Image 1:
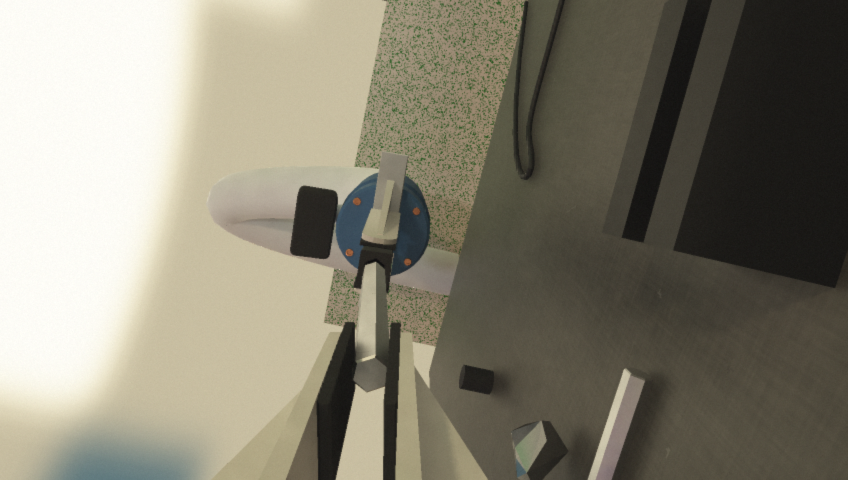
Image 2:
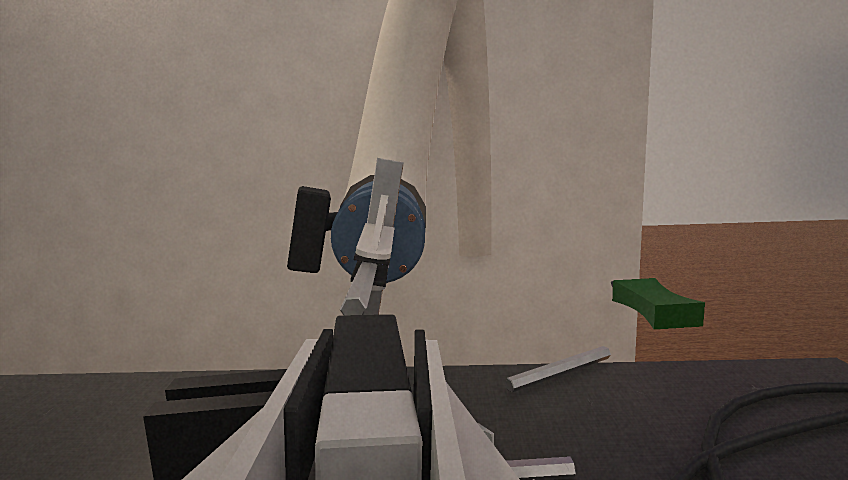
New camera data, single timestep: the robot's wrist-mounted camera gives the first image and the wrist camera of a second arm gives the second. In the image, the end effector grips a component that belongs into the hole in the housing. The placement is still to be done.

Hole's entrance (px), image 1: (374, 269)
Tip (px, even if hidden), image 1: (373, 272)
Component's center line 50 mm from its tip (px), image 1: (372, 319)
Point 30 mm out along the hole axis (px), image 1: (370, 283)
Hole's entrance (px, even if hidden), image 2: (366, 340)
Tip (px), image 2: (353, 309)
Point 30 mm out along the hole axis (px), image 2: (365, 306)
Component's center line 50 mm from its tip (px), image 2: (363, 278)
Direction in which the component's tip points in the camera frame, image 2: [0.06, 0.11, -0.99]
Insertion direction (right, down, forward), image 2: [0.13, 0.17, -0.98]
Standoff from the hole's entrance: 28.6 mm
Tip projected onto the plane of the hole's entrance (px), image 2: (351, 343)
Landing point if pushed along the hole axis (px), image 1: (376, 260)

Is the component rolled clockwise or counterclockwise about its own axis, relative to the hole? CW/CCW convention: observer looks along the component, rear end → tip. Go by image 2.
Clockwise

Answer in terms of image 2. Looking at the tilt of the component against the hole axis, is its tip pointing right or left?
Left

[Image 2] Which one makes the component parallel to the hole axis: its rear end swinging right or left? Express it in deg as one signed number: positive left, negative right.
4

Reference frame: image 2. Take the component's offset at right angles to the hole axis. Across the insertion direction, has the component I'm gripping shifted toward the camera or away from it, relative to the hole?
It has shifted away from the camera.

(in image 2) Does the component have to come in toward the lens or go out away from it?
in

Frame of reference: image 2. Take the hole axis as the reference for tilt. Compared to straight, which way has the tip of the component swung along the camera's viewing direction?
Toward the camera

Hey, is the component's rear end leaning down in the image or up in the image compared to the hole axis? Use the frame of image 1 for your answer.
Down
